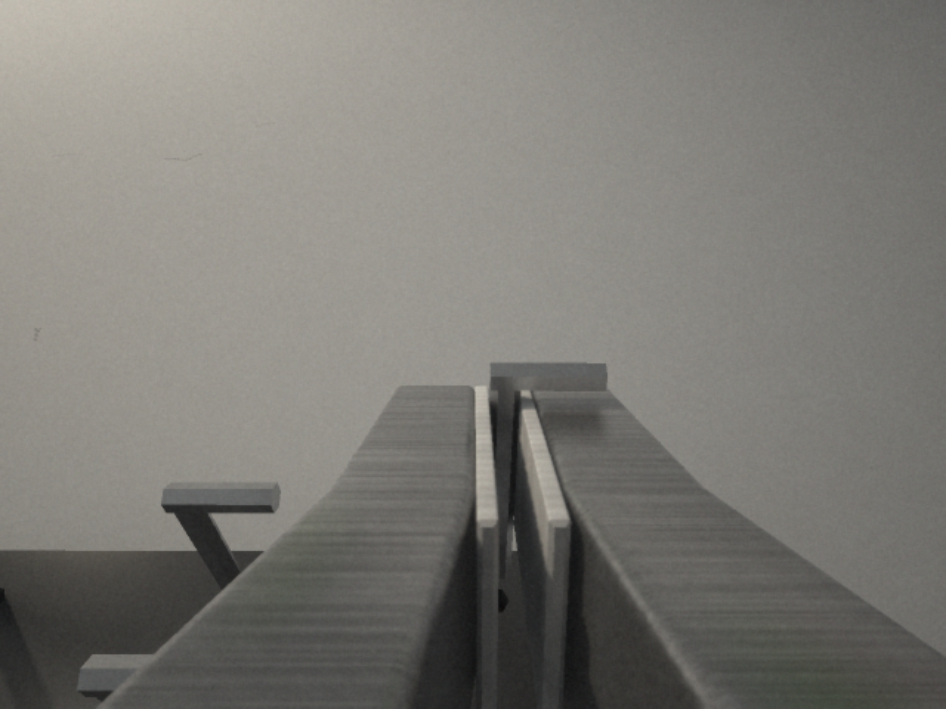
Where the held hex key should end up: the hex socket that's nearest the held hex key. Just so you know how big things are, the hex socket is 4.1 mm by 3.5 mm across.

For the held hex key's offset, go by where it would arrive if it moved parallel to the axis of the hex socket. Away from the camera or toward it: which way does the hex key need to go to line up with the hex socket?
away

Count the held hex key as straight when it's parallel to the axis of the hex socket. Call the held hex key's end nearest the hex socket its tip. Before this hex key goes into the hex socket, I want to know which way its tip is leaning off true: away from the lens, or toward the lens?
Toward the lens

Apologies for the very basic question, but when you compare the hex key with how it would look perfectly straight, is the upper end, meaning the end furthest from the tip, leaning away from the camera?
Yes

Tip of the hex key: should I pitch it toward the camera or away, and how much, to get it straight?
Away, 14°
